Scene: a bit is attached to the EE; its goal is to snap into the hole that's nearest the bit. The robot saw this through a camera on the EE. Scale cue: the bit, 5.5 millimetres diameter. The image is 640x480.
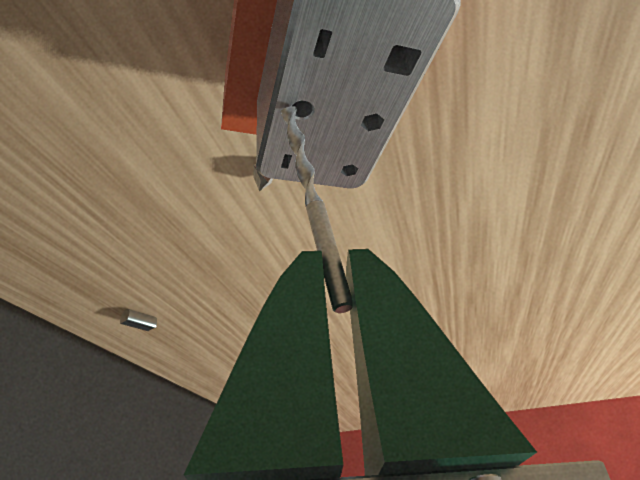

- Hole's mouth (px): [302, 110]
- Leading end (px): [288, 109]
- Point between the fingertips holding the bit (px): [333, 260]
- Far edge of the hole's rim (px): [302, 118]
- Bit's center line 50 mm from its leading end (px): [322, 232]
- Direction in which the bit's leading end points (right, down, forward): [-0.22, -0.82, 0.53]
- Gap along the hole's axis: 1.5 mm
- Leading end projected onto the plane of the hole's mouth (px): [288, 106]
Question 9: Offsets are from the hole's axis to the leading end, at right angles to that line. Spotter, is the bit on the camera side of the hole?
Yes
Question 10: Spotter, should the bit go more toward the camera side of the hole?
No
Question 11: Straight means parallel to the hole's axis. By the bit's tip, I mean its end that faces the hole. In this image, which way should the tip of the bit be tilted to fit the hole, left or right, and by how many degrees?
Right, 9.2 degrees
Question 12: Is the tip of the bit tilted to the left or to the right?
The tip is tilted to the left.
